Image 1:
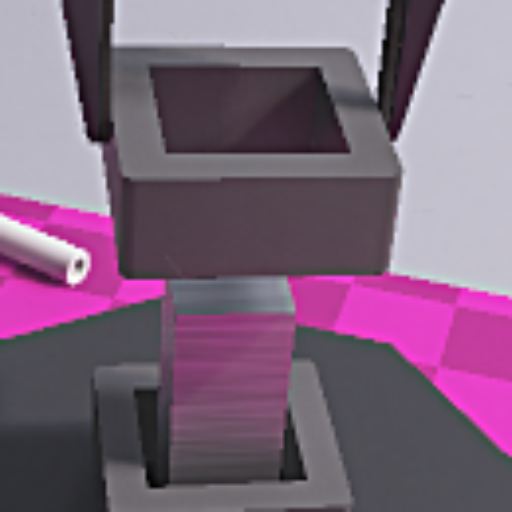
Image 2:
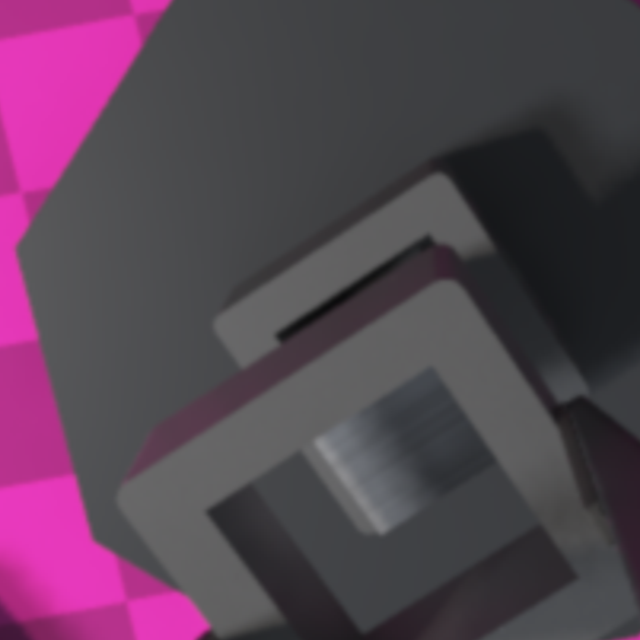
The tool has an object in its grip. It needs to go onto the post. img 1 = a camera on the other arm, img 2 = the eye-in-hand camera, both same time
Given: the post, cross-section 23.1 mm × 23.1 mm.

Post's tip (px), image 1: [229, 279]
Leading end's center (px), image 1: [239, 205]
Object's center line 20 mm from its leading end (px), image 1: [246, 112]
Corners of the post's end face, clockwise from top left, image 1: [164, 248], [278, 246], [296, 312], [176, 315]
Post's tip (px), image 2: [402, 434]
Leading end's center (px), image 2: [395, 480]
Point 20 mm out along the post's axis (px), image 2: [401, 485]
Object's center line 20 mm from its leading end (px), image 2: [393, 542]
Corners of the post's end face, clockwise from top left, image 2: [293, 414], [423, 330], [509, 454], [381, 535]
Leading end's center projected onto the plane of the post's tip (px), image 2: [396, 437]
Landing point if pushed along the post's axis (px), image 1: [234, 279]
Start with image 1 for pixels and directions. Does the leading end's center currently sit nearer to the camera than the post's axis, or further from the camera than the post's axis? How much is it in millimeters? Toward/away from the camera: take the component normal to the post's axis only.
0 mm
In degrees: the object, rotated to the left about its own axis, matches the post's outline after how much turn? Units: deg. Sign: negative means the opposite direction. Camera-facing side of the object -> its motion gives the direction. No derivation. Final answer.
0
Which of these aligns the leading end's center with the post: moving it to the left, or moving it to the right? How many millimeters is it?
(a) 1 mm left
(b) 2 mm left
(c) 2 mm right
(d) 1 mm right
a
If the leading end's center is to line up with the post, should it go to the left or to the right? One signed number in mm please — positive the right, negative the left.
-1
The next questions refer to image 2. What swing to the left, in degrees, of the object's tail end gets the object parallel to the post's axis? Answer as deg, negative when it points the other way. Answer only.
0
